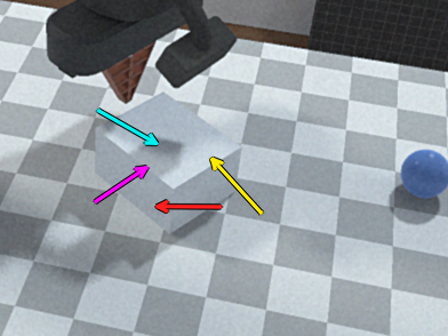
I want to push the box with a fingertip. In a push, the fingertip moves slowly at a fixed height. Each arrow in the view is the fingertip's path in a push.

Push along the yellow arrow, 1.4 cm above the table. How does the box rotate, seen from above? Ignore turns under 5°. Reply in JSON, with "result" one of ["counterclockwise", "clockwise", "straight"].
{"result": "counterclockwise"}
